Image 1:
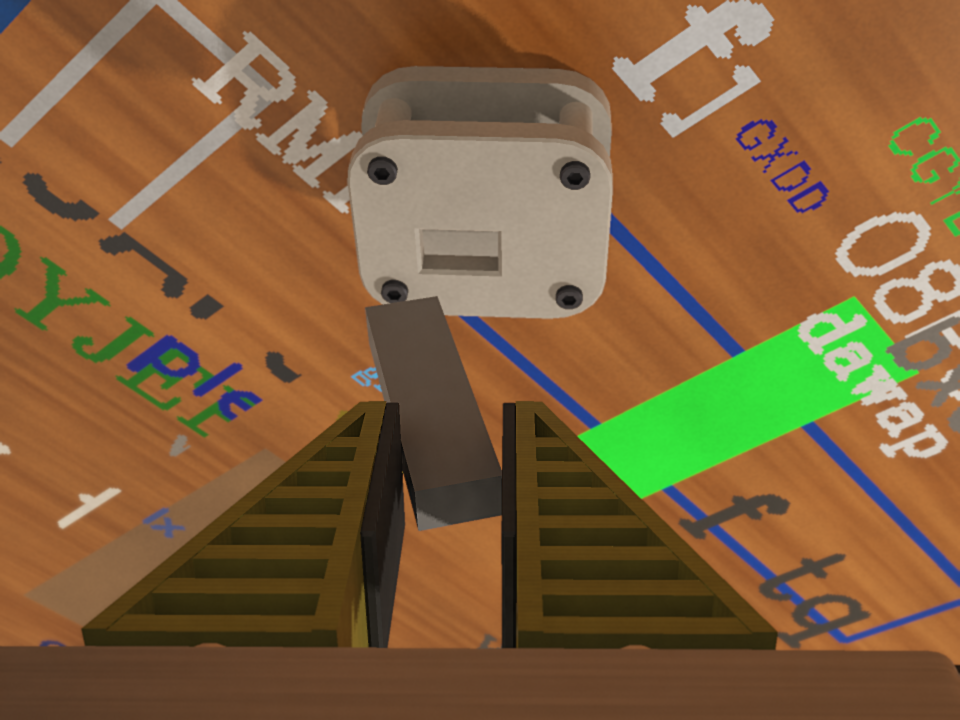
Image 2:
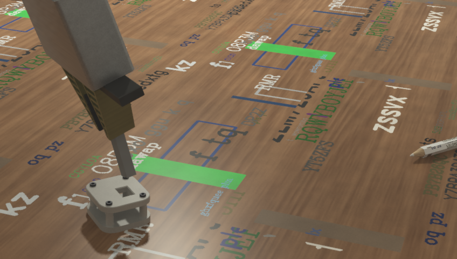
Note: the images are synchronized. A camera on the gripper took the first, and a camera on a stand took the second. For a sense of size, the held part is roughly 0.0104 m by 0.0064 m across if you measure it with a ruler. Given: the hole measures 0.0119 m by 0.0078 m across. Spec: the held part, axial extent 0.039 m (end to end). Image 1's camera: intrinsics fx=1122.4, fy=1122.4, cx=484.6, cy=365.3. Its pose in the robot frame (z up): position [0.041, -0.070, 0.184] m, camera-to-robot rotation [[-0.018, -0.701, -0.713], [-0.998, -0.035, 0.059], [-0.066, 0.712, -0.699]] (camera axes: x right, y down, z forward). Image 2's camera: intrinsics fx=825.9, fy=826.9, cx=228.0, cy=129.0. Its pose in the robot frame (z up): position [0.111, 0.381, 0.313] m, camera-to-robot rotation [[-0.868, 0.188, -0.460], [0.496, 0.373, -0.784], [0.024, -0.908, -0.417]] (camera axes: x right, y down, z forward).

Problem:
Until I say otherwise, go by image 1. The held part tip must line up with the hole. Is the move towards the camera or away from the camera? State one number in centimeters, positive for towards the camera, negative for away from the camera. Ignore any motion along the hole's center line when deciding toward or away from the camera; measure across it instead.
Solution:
+0.1
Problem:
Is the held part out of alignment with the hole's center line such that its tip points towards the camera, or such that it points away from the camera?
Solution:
away
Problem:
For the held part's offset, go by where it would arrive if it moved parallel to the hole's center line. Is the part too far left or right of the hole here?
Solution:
left
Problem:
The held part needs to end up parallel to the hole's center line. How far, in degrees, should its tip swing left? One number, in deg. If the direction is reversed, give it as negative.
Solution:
-15
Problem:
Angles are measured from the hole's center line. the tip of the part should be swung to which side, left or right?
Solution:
right
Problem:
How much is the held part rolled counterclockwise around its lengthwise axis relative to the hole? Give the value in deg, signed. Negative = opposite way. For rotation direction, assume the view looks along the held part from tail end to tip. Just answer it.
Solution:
0
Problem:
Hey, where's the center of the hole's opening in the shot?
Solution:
[458, 252]
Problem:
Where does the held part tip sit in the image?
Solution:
[403, 320]
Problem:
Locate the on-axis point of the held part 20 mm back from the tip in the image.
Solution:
[429, 404]
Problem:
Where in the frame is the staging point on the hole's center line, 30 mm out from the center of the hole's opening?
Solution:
[440, 397]
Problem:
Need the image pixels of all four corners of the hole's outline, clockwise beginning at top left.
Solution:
[418, 231], [497, 233], [498, 273], [421, 271]
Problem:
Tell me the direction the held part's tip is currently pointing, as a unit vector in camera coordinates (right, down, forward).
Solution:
[-0.23, -0.58, 0.78]
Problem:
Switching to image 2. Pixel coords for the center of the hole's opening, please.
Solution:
[124, 191]
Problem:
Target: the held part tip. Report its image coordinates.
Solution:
[128, 175]
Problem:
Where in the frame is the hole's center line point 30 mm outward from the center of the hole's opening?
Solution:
[123, 149]
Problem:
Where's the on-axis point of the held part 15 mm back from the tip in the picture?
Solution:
[122, 152]
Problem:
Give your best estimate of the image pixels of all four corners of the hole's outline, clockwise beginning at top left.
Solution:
[115, 188], [126, 186], [134, 194], [122, 196]
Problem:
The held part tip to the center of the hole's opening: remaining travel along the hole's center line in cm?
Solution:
1.5 cm
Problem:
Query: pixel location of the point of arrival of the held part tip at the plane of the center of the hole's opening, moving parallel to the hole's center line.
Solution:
[129, 195]
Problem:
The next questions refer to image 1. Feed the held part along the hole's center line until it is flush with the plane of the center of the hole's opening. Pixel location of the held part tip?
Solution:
[414, 252]
